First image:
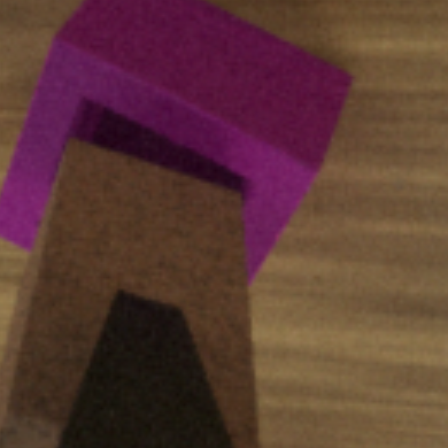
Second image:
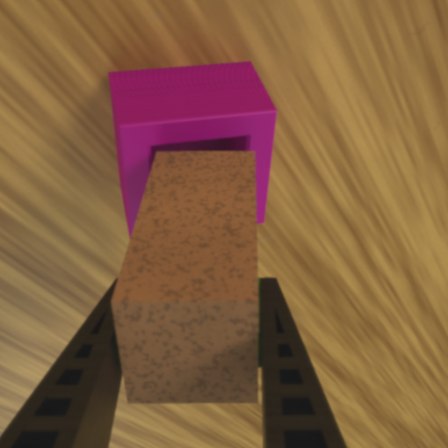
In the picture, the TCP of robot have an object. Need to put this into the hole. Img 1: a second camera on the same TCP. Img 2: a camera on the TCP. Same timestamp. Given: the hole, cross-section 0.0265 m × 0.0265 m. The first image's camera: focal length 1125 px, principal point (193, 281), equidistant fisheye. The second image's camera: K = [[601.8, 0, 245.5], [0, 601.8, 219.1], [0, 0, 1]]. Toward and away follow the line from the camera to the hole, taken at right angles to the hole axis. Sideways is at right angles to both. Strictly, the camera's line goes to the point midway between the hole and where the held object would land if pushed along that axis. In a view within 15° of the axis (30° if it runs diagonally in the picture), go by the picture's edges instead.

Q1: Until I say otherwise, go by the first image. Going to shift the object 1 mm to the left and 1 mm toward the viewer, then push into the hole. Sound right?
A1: Not yet. Swing the object's back end 11° to the left and 17° away from the viewer, pivoting on its leading end. Roll it 3° clockwise, as seen from its back end. Then make that move, and push it straight in.

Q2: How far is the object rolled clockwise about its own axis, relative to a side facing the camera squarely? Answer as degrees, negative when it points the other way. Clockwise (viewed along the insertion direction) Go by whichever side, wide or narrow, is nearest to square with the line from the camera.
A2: 13
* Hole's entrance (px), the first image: (138, 204)
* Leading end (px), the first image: (127, 240)
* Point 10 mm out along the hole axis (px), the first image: (116, 244)
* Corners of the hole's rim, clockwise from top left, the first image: (86, 102), (248, 184), (186, 296), (40, 222)
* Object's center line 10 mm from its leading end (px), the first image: (123, 275)
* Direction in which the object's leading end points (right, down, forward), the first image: [0.00, -0.53, 0.85]
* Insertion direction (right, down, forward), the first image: [0.29, -0.64, 0.71]
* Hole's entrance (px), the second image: (199, 180)
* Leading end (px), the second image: (207, 194)
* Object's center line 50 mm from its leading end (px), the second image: (193, 313)
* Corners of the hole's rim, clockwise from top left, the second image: (151, 148), (247, 137), (242, 208), (155, 220)
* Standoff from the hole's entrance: 7 mm
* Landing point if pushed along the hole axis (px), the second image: (202, 177)
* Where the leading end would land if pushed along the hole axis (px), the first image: (143, 210)

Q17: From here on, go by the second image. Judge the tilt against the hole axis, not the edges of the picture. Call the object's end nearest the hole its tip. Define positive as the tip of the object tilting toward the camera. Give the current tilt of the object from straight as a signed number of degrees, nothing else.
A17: -16
